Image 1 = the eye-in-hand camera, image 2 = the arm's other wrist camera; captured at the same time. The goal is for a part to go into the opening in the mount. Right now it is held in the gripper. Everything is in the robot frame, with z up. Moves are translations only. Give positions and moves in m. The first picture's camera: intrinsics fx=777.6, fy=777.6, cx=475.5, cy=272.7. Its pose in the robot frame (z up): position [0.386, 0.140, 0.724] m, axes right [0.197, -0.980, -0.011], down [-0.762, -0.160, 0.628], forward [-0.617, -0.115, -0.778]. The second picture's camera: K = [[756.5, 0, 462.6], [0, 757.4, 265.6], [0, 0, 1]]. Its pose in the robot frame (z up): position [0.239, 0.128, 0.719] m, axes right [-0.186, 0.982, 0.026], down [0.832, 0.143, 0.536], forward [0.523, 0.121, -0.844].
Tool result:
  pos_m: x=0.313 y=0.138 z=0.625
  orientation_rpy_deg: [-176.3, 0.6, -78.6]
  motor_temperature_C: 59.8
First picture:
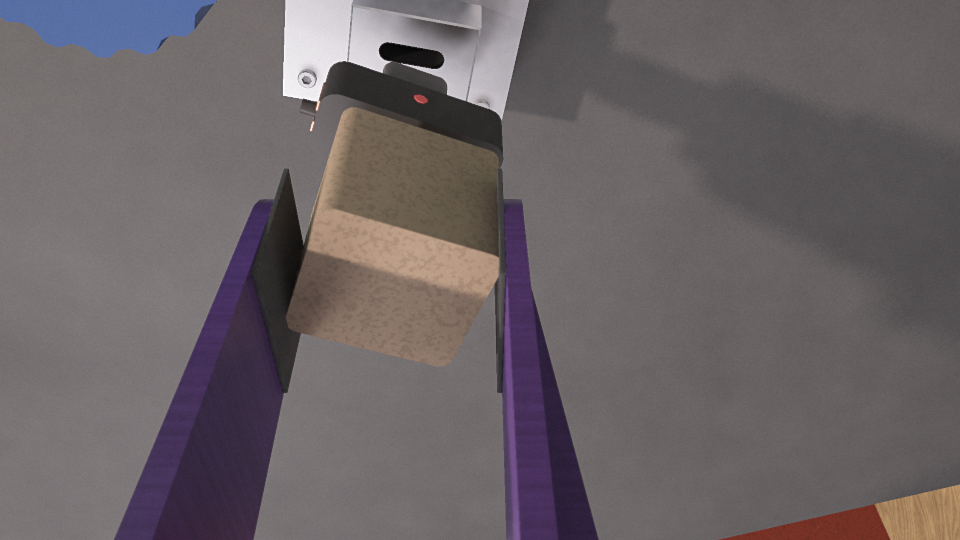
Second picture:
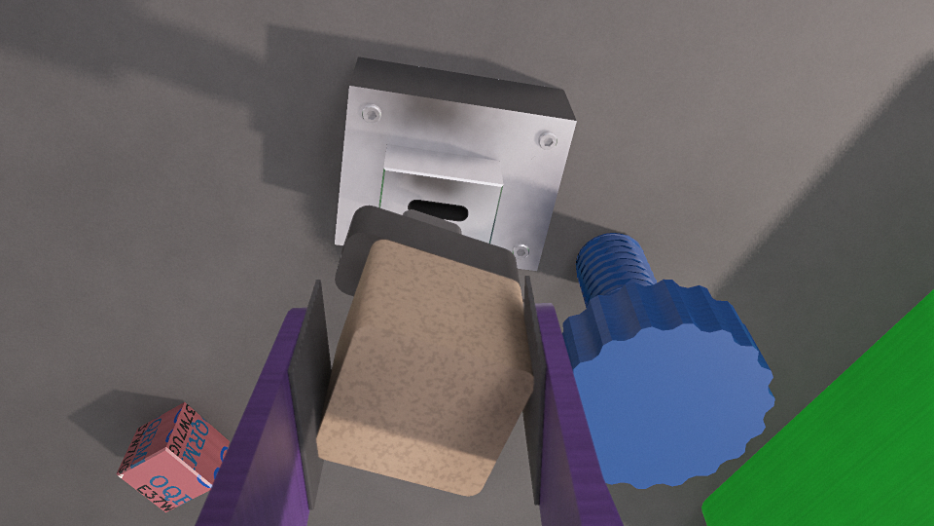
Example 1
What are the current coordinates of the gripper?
x=0.313 y=0.138 z=0.625
